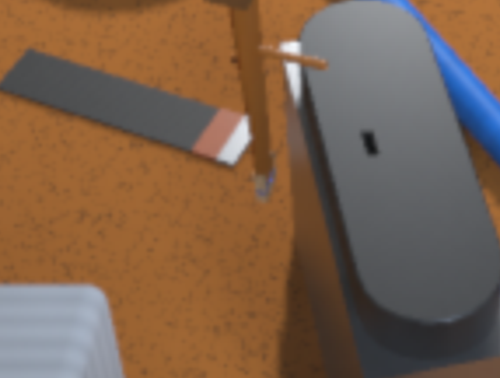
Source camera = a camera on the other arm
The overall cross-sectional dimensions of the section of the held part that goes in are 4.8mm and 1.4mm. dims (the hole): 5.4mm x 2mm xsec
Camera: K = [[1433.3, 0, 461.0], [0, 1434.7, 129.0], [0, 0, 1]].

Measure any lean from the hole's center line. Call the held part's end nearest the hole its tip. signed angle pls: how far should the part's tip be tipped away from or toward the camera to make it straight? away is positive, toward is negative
-7.7°
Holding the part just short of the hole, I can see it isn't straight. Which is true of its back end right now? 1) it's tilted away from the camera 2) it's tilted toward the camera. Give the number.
2
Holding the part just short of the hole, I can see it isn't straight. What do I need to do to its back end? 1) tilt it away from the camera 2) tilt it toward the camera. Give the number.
1
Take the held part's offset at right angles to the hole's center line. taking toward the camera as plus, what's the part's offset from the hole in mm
+13.8 mm
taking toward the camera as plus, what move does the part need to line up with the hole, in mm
-13.8 mm
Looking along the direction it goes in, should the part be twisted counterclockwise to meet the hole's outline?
Yes.
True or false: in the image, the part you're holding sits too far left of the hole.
True
